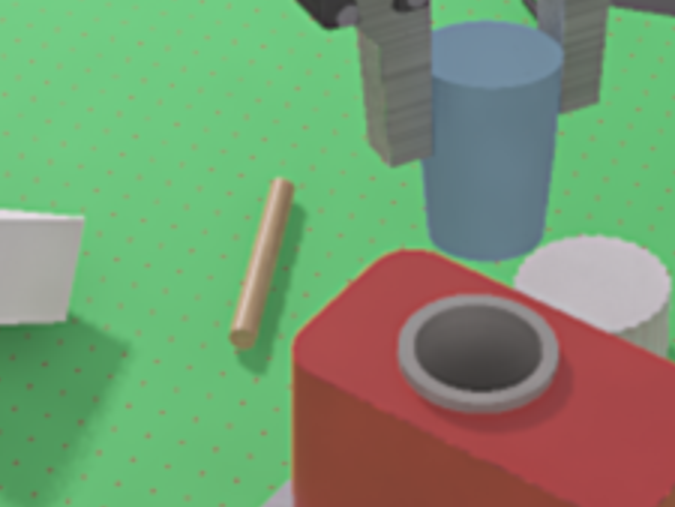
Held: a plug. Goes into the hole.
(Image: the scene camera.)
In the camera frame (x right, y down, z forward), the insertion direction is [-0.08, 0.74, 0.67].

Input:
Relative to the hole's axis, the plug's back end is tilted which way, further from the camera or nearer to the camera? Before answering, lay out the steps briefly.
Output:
Leading end at (485, 231)
30 mm back along its center line: (488, 105)
If it were straight, that would be at (493, 118)
The difference has a component of 13.9 px further from the camera
At about 2.99 px/mm, that's 13.9 / 2.99 = 4.6 mm
Its back end leans asin(4.6 / 30) = 9° that way, so its leading end points nearer to the camera
Answer: Further

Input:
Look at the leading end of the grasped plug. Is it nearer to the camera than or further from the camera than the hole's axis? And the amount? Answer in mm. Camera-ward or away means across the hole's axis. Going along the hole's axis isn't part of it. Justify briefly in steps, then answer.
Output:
Leading end at (485, 231), hole at (478, 347)
Gap along the axis ≈ 36.0 mm
Pushed straight in, it lands at (477, 356)
Its miss has a component of 9.1 px nearer to the camera
Scale that way ≈ 3.08 px/mm
Offset = 9.1 / 3.08 = 3.0 mm
Answer: Nearer, 3.0 mm

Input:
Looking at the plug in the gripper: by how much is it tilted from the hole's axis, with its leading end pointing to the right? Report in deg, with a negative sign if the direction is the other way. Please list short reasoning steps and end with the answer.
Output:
Leading end at (485, 231)
30 mm back along its center line: (488, 105)
If it were straight, that would be at (493, 118)
The difference has a component of 5.9 px to the left
At about 4.93 px/mm, that's 5.9 / 4.93 = 1.2 mm
Its back end leans asin(1.2 / 30) = 2° that way, so its leading end points to the right
Answer: 2
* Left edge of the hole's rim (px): (413, 343)
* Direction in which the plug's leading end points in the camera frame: [-0.04, 0.84, 0.55]
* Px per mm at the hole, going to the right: 4.5
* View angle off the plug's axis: 59°
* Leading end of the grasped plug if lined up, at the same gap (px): (486, 222)
